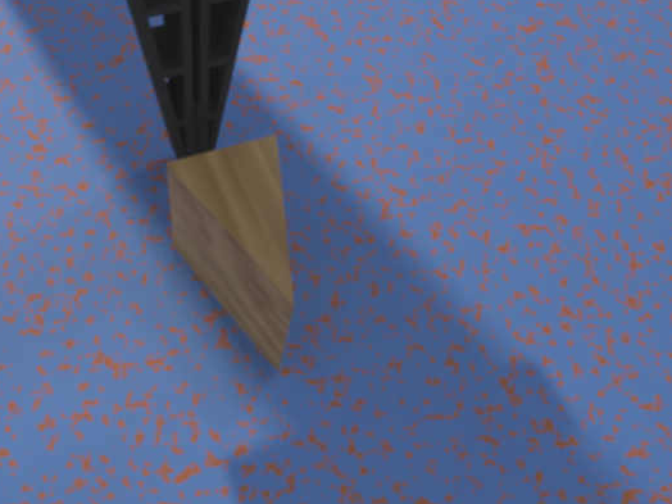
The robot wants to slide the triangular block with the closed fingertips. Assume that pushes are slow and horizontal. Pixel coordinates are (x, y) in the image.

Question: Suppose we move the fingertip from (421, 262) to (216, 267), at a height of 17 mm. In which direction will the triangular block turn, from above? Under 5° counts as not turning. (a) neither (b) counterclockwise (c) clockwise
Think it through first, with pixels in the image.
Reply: In the image, it goes mostly left.
The center of mass is at (240, 240). Projected to the push's height, it's at (240, 250).
The push's line passes below the center of mass.
Pushing left, below the center of mass, turns it clockwise.
Answer: c
